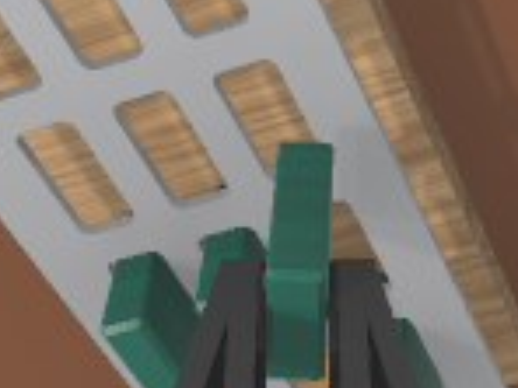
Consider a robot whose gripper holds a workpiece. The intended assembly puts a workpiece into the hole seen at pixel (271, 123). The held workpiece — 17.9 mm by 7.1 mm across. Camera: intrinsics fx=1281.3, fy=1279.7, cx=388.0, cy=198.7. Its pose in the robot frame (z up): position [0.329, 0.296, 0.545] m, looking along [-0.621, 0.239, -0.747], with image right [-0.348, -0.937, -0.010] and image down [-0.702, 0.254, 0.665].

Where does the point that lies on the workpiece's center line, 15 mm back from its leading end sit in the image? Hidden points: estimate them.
(300,269)
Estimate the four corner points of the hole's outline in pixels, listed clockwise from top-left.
(208,75), (272,56), (331,168), (271,185)
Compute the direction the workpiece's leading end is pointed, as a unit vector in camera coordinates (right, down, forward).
[0.00, -0.63, 0.77]
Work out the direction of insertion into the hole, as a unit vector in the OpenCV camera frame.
[0.01, -0.67, 0.75]
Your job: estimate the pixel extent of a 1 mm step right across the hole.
7.6
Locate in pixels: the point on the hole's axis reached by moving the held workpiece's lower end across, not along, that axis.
(267,155)
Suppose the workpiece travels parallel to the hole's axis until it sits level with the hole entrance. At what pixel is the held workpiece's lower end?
(308,159)
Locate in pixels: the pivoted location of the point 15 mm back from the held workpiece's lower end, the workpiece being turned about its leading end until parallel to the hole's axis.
(298,272)
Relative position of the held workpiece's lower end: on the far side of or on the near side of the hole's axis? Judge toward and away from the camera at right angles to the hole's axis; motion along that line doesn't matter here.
Far side
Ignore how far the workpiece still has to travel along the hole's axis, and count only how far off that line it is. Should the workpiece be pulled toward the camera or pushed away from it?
pulled
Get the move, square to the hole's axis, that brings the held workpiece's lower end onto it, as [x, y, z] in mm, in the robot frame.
[7.4, 2.2, 0.0]
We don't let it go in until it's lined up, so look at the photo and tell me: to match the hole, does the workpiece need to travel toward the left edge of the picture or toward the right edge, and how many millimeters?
Toward the left edge, 5.4 mm
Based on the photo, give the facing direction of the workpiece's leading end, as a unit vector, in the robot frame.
[-0.03, 0.03, -1.00]
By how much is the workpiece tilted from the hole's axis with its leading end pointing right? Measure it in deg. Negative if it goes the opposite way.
-1
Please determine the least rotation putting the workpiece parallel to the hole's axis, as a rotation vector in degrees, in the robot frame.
[-2, -2, 0]
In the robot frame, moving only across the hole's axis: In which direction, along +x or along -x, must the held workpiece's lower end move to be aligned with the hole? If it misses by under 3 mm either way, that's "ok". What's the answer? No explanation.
+x
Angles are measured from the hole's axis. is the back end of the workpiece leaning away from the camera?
no
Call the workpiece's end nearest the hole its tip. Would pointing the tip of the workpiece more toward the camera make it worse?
No
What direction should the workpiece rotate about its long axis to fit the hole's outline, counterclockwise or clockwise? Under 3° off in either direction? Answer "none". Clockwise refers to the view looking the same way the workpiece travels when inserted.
Counterclockwise
